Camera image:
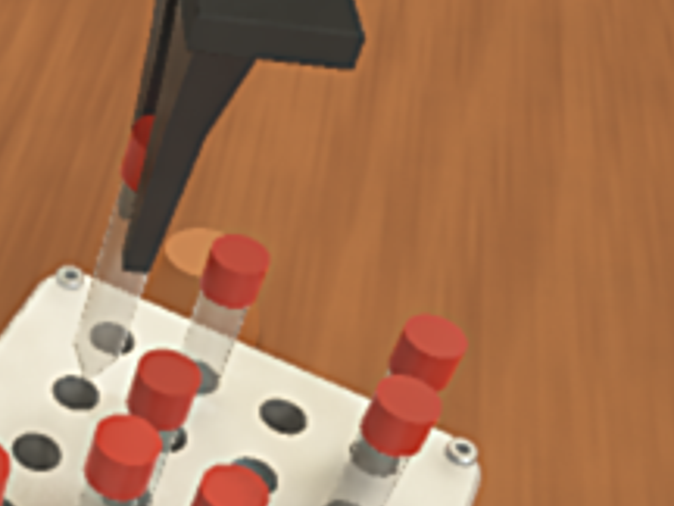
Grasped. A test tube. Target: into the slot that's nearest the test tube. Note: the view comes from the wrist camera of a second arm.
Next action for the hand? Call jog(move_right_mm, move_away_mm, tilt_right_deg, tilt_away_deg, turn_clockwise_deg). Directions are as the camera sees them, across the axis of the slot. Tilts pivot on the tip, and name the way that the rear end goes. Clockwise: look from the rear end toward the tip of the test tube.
jog(-1.4, 0.1, -1, 1, 0)

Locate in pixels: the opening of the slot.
(75, 393)

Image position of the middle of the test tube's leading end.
(88, 375)

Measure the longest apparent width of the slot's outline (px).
50 px

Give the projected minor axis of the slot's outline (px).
35 px

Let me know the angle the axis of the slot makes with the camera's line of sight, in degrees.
45°

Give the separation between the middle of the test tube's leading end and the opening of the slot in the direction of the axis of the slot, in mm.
6.1 mm

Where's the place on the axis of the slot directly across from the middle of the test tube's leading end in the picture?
(81, 373)

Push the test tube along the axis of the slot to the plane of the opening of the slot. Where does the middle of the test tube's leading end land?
(82, 395)
